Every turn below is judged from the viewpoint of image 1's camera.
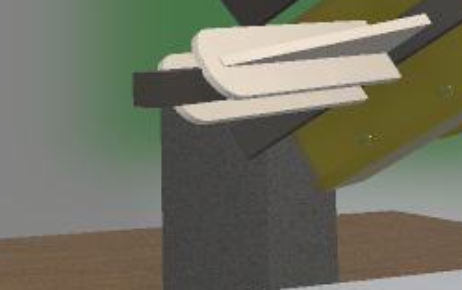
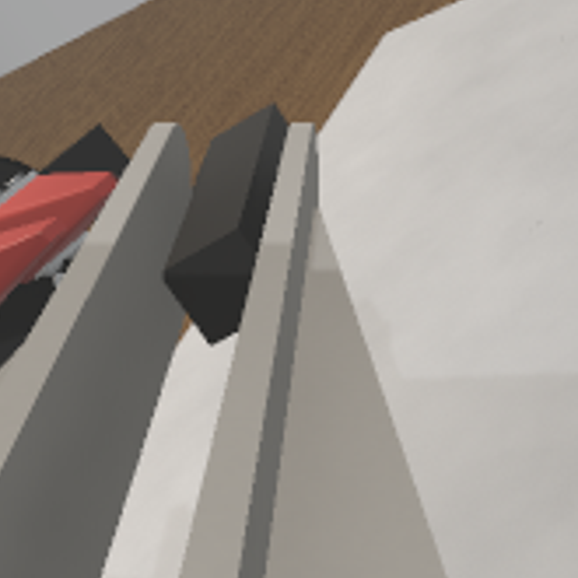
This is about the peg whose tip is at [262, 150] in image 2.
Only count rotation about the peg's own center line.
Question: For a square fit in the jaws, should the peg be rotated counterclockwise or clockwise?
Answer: counterclockwise
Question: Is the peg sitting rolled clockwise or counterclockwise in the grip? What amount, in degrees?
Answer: clockwise, 31°
